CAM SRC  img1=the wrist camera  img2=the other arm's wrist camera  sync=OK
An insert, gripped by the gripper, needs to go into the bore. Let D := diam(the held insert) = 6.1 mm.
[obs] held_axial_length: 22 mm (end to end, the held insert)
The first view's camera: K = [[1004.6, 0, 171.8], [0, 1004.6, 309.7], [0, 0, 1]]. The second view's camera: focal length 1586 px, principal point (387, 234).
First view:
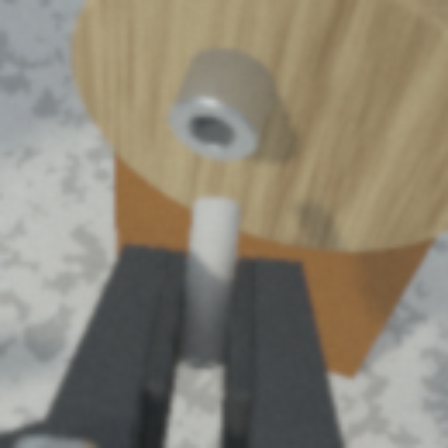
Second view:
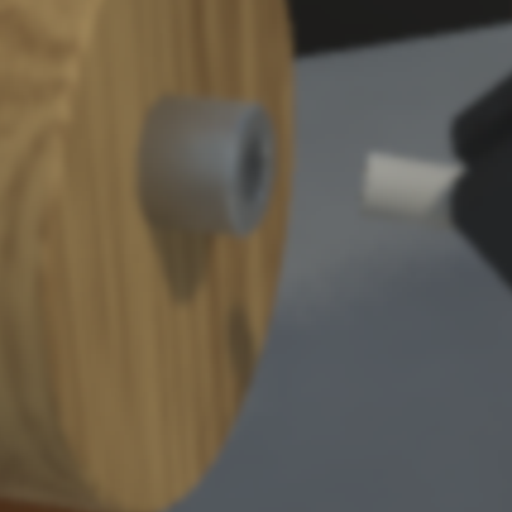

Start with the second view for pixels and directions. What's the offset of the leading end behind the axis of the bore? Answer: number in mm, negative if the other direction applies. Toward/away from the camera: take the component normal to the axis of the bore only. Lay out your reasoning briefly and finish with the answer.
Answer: The second view: leading end at (364, 184), bore at (255, 170)
The first view: leading end at (217, 206), bore at (211, 132)
Let g be the gap along the axis, d the offset away from the second view's camera, and s the offset downward in the second view
s ≈ 0.3 mm
In the second view it looks 10.5 mm out along the axis: 0.95 g + 0.32 d = 10.5
In the first view it looks 4.3 mm across the axis (right is positive): 0.96 d - 0.28 s = 4.3
Solving: g = 9.5 mm, d = 4.6 mm
Answer: 4.6
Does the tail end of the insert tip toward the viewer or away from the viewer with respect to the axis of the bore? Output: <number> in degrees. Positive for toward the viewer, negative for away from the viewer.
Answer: -16
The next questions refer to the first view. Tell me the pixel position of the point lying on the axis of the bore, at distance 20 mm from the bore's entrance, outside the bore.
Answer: (164, 254)
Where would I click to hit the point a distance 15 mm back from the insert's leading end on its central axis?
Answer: (206, 313)
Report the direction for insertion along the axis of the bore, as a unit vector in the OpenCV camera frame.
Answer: [0.32, -0.85, 0.42]
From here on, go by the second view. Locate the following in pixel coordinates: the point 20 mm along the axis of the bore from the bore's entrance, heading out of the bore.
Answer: (461, 191)
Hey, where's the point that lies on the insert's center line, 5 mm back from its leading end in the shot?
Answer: (416, 193)
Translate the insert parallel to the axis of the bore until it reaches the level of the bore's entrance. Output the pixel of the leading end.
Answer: (269, 174)
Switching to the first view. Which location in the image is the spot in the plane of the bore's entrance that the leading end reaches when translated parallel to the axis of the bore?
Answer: (238, 149)
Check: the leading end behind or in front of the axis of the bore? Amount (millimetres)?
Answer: 1.6 mm behind
